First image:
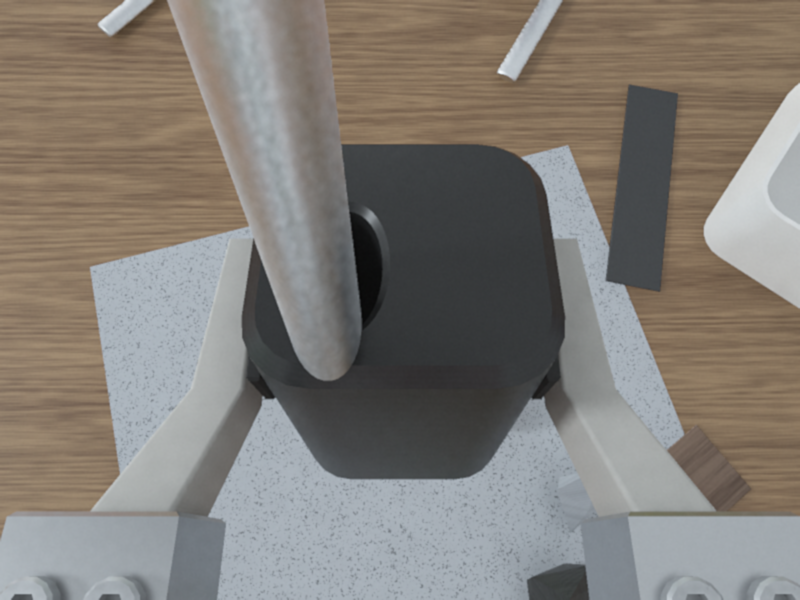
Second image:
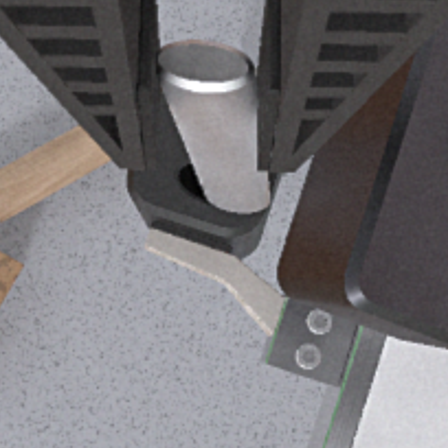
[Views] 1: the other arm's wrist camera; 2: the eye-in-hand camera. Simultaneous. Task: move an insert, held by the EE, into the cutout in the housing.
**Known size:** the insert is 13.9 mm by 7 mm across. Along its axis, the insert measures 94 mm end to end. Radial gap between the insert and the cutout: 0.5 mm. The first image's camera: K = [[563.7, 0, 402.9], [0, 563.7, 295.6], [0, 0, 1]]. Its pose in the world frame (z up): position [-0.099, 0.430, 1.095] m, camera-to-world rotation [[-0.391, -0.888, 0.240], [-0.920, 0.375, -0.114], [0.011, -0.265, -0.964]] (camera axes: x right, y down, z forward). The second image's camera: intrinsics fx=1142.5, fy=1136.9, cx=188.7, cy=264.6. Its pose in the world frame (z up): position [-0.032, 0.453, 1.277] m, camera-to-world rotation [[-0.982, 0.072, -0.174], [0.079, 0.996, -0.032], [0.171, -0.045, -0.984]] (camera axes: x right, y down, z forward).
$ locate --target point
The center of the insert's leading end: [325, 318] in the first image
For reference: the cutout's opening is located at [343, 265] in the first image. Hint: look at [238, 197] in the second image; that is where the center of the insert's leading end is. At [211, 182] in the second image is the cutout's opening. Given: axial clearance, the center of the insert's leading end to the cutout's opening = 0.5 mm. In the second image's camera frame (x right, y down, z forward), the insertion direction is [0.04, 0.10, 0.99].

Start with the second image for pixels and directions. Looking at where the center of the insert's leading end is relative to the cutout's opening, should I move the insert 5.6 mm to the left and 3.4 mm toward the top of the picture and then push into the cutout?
No. Swing the insert's rear end 3° to the right, pivoting on its leading end. Roll it 9° clockwise, as seen from its rear end. Then make that move, and slide it straight in.

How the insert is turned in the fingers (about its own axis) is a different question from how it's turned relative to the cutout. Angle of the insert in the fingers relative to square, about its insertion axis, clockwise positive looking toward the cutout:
+8°

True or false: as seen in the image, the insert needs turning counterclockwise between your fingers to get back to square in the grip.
True
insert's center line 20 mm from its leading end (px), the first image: [291, 174]
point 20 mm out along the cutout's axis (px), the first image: [317, 121]
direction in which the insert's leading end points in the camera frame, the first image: [-0.01, 0.52, 0.86]
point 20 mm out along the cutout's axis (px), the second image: [209, 164]
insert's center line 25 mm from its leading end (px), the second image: [231, 172]
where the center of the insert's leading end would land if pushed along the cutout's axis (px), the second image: [238, 197]
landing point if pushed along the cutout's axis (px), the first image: [325, 320]

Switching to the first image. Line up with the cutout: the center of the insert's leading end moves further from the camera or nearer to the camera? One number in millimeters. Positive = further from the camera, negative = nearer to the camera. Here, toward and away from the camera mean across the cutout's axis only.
5.8

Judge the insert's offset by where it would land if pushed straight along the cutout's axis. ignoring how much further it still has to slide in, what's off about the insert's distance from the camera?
it's too close
